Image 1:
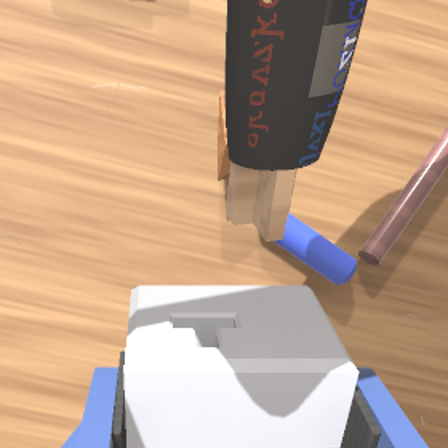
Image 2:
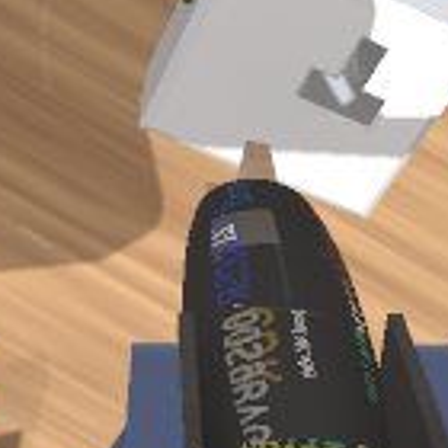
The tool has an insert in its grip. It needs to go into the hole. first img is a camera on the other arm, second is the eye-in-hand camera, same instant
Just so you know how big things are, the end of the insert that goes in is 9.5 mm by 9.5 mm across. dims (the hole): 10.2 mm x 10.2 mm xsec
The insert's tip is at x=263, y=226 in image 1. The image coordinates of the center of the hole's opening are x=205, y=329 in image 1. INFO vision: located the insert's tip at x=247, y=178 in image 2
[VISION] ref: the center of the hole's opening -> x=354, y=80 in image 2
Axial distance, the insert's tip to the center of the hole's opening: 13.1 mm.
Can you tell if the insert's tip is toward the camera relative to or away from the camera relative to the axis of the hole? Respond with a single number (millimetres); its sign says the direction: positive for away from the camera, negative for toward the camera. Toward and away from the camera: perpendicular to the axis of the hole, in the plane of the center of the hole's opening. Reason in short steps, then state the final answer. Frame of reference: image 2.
Image 2: tip at x=247, y=178, hole at x=354, y=80
Image 1: tip at x=263, y=226, hole at x=205, y=329
Let g be the gap along the axis, d the offset away from image 2's camera, and s the offset to the right in image 2
s ≈ -13.2 mm
In image 2 it looks 9.0 mm out along the axis: 0.5 g + 0.86 d + 0.08 s = 9.0
In image 1 it looks 16.8 mm out along the axis: 0.88 g + 0.38 d - 0.28 s = 16.8
Solving: g = 13.1 mm, d = 4.1 mm
Answer: 4.1
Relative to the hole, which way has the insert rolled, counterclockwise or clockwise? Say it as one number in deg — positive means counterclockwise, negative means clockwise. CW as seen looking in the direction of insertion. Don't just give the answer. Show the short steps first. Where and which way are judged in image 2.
Across its tip, its midline runs from x=210, y=171 to x=285, y=184
Matched to the hole, that would run from x=213, y=164 to x=282, y=191
So it's rolled about 13° counterclockwise
Answer: 13
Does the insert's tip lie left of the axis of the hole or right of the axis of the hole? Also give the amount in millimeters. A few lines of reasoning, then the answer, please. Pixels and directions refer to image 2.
Tip at x=247, y=178, hole at x=354, y=80
Gap along the axis ≈ 13.1 mm
Pushed straight in, it lands at x=249, y=118
Its miss has a component of 107.0 px left
Scale that way ≈ 8.13 px/mm
Offset = 107.0 / 8.13 = 13.2 mm
Answer: 13.2 mm left
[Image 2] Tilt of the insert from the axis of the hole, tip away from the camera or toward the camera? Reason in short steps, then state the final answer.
Tip at x=247, y=178
30 mm back along its center line: x=271, y=311
If it were straight, that would be at x=244, y=354
The difference has a component of 36.9 px toward the camera
At about 7.6 px/mm, that's 36.9 / 7.6 = 4.9 mm
Its rear end leans asin(4.9 / 30) = 9° that way, so its tip points away from the camera
Answer: away
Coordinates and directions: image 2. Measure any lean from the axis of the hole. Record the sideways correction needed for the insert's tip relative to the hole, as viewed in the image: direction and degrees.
Right, 6°
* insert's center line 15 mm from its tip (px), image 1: x=278, y=128
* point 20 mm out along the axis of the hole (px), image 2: x=365, y=175
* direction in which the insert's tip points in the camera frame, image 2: [-0.01, -0.58, 0.81]
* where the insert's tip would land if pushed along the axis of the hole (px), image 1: x=255, y=301
